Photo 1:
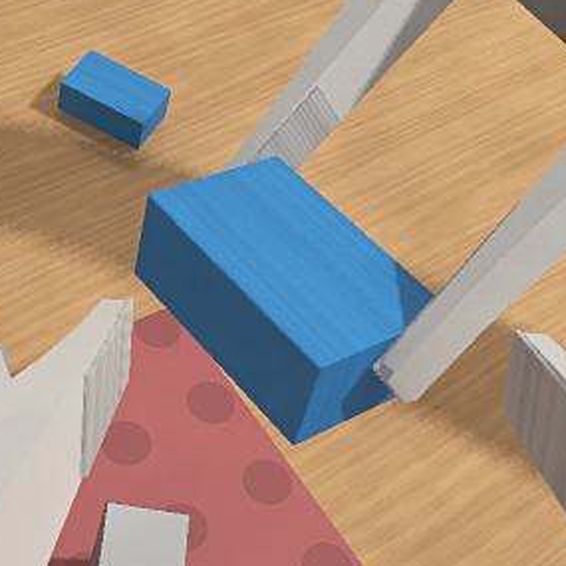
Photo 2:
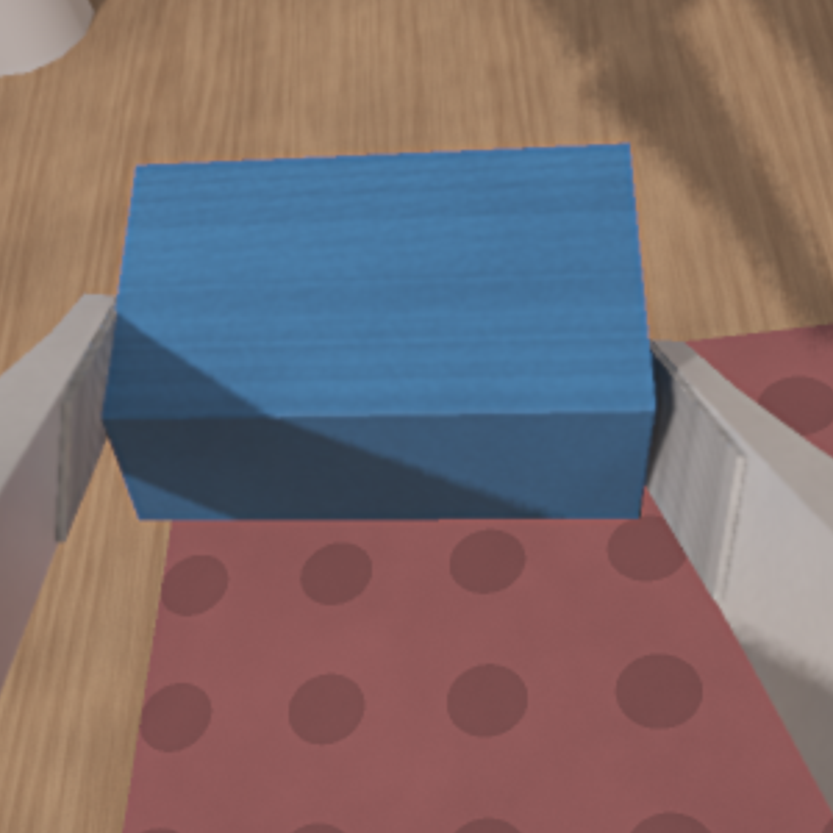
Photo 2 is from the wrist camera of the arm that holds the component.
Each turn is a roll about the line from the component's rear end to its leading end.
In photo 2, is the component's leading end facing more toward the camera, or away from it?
away

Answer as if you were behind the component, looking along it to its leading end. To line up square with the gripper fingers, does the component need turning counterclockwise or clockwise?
clockwise

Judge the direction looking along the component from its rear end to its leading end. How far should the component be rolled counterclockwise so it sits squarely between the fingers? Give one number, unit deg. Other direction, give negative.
-9
